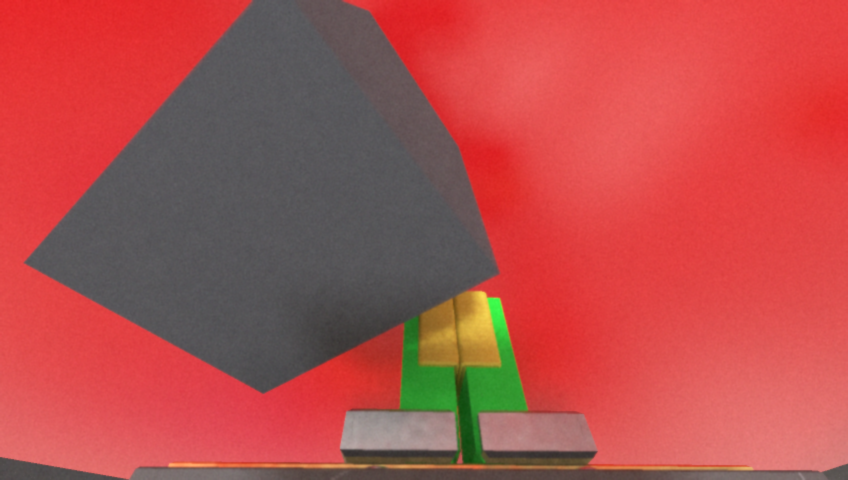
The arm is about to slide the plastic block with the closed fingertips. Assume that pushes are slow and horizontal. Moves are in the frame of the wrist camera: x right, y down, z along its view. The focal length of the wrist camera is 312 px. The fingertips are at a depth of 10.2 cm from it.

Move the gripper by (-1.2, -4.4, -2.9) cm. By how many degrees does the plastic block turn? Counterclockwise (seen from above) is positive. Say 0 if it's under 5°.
42

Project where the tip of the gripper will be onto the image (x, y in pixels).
(409, 155)

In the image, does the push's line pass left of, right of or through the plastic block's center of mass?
Right of it

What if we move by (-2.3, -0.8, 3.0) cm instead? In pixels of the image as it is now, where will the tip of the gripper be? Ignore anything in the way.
(389, 278)

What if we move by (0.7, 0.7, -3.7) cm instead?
(499, 390)

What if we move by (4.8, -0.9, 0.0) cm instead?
(596, 287)
